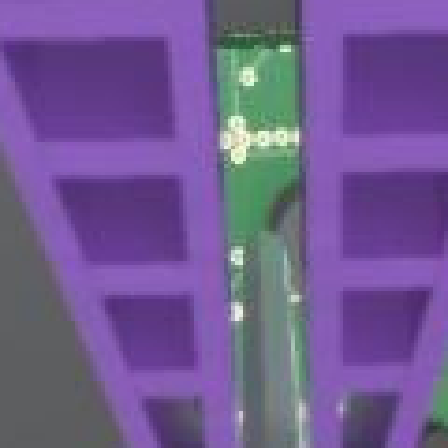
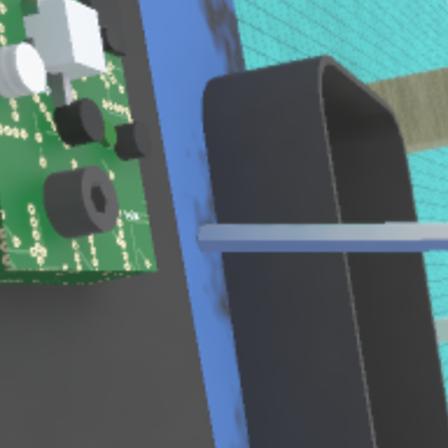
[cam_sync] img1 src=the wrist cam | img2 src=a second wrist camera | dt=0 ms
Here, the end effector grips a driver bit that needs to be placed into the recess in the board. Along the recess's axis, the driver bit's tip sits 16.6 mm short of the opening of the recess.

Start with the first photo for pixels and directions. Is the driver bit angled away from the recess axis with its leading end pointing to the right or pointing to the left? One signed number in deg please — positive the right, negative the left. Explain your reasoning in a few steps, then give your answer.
Leading end at (265, 255)
50 mm back along its center line: (272, 410)
If it were straight, that would be at (390, 403)
The difference has a component of 116.8 px to the left
At about 13.28 px/mm, that's 116.8 / 13.28 = 8.8 mm
Its rear end leans asin(8.8 / 50) = 10° that way, so its leading end points to the right
=> 10
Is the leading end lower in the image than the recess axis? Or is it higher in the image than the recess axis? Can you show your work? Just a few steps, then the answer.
Leading end at (265, 255), recess at (327, 247)
Gap along the axis ≈ 16.6 mm
Pushed straight in, it lands at (234, 219)
Its miss has a component of 32.8 px toward the top of the picture
Scale that way ≈ 11.28 px/mm
Offset = 32.8 / 11.28 = 2.9 mm
=> higher
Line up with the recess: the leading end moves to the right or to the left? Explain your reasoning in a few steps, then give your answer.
Leading end at (265, 255), recess at (327, 247)
Gap along the axis ≈ 16.6 mm
Pushed straight in, it lands at (234, 219)
Its miss has a component of 91.6 px to the left
Scale that way ≈ 9.57 px/mm
Offset = 91.6 / 9.57 = 9.6 mm
=> right
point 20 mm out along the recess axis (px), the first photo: (371, 292)
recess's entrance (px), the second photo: (100, 198)
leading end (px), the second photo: (202, 238)
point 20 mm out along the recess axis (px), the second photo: (220, 174)
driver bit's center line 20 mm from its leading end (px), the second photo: (329, 237)
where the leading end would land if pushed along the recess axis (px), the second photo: (101, 257)
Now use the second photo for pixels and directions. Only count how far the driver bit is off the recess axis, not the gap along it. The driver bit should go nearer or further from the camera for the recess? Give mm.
Further, 4.4 mm.
